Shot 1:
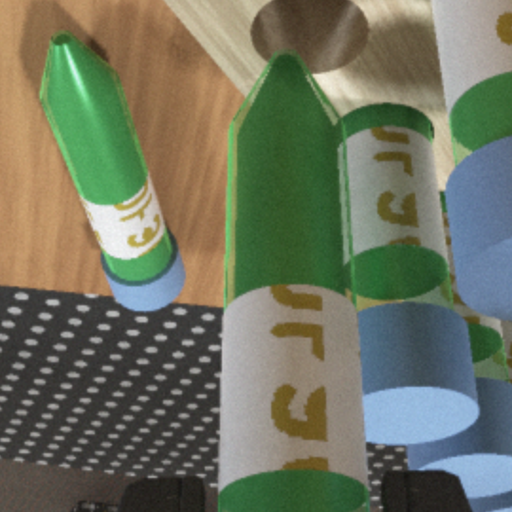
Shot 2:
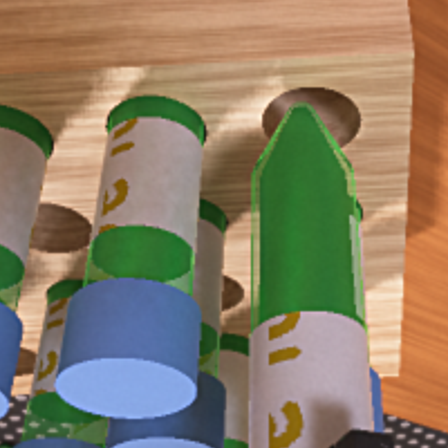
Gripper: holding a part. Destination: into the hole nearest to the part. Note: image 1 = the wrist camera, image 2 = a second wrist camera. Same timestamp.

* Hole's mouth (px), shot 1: (310, 34)
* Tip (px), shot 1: (285, 58)
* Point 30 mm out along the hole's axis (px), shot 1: (316, 198)
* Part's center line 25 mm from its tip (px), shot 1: (288, 191)
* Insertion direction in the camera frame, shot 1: [-0.04, -0.81, 0.59]
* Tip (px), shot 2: (301, 110)
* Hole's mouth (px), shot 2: (311, 122)
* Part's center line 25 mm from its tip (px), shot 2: (304, 228)
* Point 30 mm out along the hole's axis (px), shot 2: (315, 263)
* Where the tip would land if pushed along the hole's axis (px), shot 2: (300, 103)
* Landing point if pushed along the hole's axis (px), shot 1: (285, 51)

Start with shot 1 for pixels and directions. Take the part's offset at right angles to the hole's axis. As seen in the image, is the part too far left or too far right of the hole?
Too far left

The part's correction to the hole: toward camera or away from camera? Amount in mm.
Toward camera, 3 mm.

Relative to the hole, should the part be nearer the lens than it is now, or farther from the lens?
Nearer

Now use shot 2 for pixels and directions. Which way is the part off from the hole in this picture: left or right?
left

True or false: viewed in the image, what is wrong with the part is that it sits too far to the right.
False
